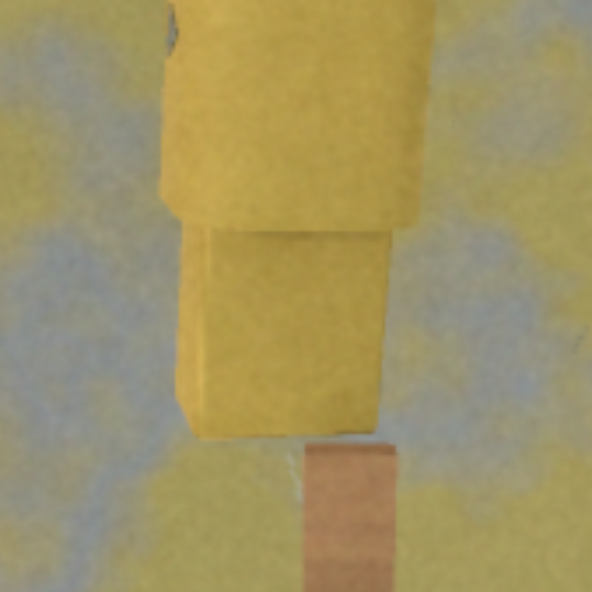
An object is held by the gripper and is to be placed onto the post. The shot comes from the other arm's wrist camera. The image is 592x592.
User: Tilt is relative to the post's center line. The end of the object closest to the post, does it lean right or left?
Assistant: It leans left.
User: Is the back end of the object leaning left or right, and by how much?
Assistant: Right, 3°
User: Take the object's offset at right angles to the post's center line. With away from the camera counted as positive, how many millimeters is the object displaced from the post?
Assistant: 6 mm
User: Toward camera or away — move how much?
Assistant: 6 mm toward the camera.
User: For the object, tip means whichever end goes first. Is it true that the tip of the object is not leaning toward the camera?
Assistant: Yes
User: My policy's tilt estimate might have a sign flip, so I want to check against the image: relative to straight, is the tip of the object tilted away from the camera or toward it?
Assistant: The tip is tilted away from the camera.
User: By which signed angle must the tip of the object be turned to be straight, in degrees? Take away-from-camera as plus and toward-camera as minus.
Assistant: -2°
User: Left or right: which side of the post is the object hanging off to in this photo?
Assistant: left
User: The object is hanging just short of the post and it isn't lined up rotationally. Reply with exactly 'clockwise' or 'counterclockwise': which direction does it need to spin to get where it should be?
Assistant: clockwise
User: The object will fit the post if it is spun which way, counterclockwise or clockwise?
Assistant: clockwise
